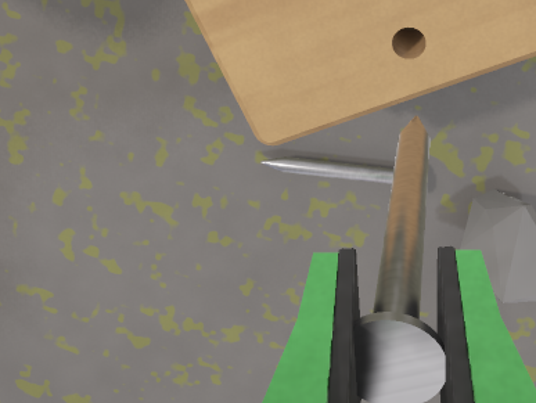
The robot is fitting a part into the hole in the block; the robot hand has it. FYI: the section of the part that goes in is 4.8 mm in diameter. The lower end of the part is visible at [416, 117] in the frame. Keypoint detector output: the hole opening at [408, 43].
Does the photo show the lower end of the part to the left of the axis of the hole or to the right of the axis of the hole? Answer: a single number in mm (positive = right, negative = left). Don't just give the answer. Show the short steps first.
Tip at [416, 117], hole at [408, 43]
Gap along the axis ≈ 27.3 mm
Pushed straight in, it lands at [416, 52]
Its miss has a component of 7.9 px right
Scale that way ≈ 5.01 px/mm
Offset = 7.9 / 5.01 = 1.6 mm
Answer: 1.6
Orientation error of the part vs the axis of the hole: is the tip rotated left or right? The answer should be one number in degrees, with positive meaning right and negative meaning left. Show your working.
Tip at [416, 117]
30 mm back along its center line: [404, 238]
If it were straight, that would be at [416, 237]
The difference has a component of 12.1 px left
At about 8.41 px/mm, that's 12.1 / 8.41 = 1.4 mm
Its rear end leans asin(1.4 / 30) = 3° that way, so its tip points right
Answer: 3
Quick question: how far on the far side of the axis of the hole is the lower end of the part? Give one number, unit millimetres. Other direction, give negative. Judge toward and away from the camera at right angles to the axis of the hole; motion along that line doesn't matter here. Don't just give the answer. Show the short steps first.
Tip at [416, 117], hole at [408, 43]
Gap along the axis ≈ 27.3 mm
Pushed straight in, it lands at [416, 52]
Its miss has a component of 9.0 px to the far side
Scale that way ≈ 4.64 px/mm
Offset = 9.0 / 4.64 = 1.9 mm
Answer: 1.9
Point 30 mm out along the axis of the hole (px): [406, 114]
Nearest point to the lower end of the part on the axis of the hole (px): [406, 106]
